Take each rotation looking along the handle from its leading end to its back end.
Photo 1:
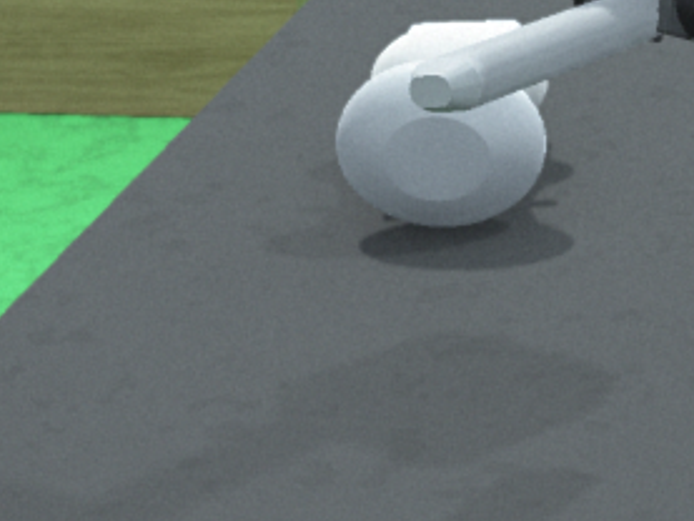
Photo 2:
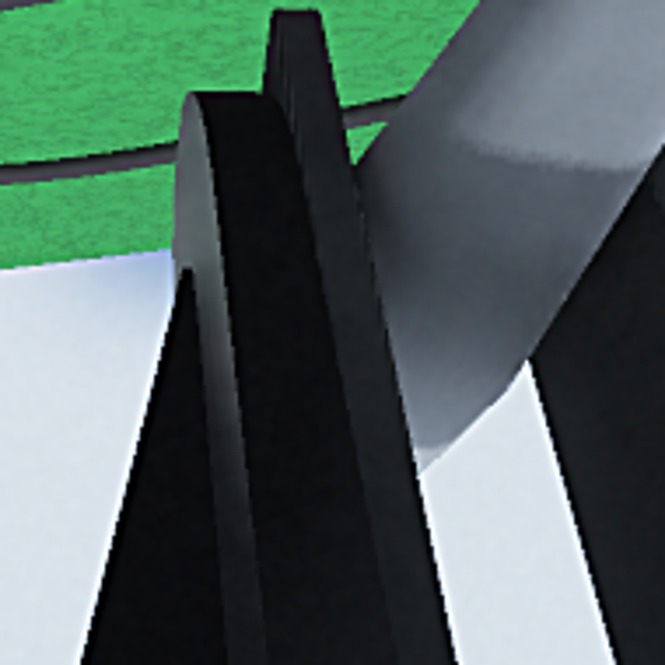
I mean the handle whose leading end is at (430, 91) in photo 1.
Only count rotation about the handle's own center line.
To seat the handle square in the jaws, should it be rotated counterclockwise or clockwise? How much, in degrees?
clockwise, 9°
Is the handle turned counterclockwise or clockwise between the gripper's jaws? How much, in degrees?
counterclockwise, 9°
